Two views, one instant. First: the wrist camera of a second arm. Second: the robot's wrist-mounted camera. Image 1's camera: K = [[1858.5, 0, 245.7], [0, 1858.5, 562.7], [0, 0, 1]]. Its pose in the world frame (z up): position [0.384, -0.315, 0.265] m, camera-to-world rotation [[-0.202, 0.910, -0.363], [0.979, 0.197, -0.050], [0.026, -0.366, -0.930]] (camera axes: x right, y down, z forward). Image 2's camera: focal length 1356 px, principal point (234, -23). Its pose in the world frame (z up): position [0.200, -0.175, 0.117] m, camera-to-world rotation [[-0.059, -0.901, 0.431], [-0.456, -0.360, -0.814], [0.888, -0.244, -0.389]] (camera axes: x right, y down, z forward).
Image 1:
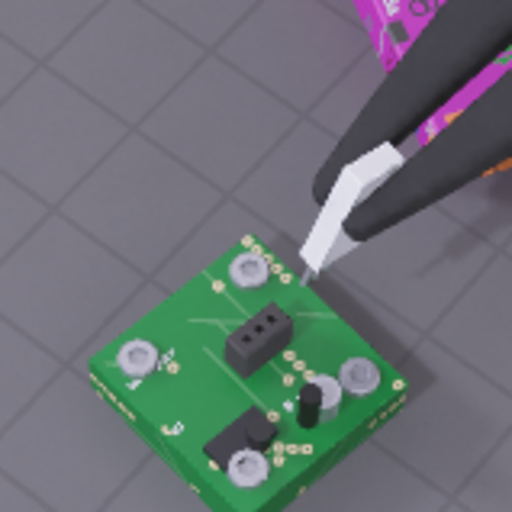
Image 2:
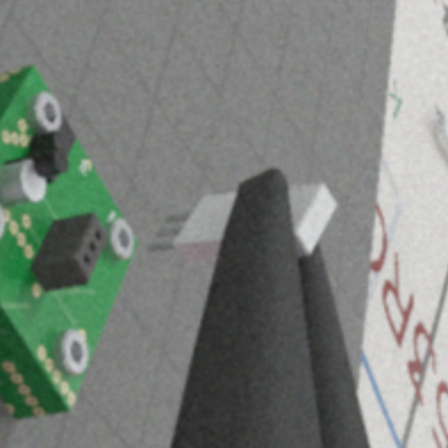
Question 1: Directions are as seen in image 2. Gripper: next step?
Tilt the held part's tail end 4.4° up in the image and 15.1° away from the camera, pivoting on its tip. Move the held part 7.5 mm away from the camera. Then slide it straight in.
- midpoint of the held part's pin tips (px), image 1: (314, 277)
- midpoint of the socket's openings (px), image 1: (259, 328)
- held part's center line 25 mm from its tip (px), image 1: (372, 168)
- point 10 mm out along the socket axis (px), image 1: (261, 295)
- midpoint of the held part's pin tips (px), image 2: (157, 233)
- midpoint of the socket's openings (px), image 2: (92, 247)
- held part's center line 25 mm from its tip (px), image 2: (309, 219)
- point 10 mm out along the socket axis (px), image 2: (154, 234)
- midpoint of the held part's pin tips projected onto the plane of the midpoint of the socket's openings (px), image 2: (64, 251)
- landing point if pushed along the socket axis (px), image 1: (308, 325)
